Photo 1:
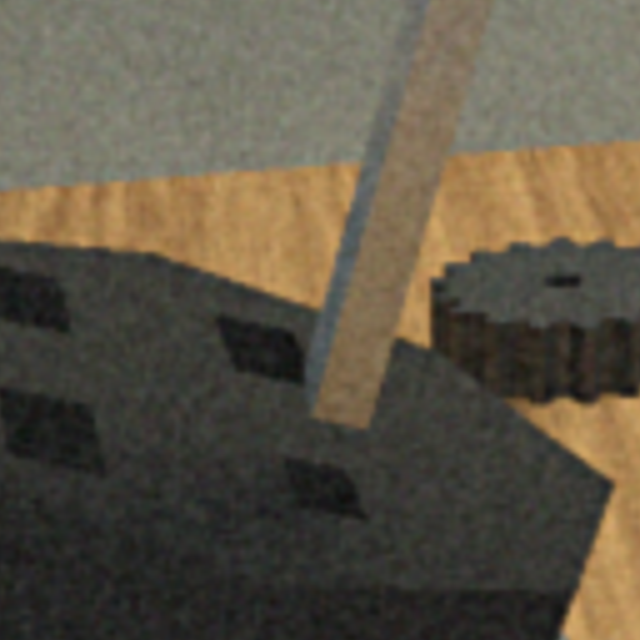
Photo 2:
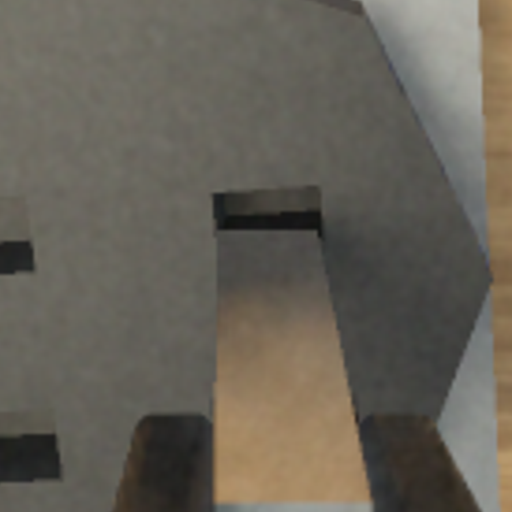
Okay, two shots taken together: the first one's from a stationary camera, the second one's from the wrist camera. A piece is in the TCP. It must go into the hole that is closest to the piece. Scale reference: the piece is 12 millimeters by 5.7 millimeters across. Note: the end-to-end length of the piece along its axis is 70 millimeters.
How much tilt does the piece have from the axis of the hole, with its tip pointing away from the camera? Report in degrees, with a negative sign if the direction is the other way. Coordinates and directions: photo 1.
+4
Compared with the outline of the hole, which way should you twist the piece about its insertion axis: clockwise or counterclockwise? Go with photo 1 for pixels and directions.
Twist it counterclockwise.
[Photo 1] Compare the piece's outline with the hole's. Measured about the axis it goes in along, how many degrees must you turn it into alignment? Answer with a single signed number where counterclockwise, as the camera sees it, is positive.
+5 degrees
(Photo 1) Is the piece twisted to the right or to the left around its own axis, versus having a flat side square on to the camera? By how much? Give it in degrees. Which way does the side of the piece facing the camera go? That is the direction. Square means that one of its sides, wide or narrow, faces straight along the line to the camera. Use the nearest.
10° right
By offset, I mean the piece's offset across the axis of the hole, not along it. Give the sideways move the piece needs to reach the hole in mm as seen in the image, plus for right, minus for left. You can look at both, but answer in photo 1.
+1.8 mm
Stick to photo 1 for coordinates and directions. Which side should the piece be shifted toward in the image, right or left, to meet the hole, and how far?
Right, 1.8 mm
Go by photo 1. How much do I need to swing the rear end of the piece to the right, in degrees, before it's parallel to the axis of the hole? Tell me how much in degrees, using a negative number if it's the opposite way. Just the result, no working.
+2
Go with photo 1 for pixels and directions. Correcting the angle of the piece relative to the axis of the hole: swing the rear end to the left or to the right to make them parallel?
right
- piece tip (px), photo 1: (335, 398)
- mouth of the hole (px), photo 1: (323, 487)
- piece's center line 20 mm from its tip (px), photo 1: (388, 215)
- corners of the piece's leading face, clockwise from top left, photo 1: (304, 369), (358, 379), (367, 428), (311, 417)
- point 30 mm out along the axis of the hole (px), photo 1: (414, 214)
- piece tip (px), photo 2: (266, 251)
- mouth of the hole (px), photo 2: (267, 217)
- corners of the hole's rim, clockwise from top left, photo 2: (211, 193), (320, 185), (324, 241), (216, 248)
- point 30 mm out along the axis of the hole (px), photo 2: (257, 284)
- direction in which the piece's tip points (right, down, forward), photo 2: [0.00, -0.33, 0.94]
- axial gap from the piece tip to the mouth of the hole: 9.7 mm
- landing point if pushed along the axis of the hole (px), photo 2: (269, 231)
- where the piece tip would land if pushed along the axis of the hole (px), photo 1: (307, 484)
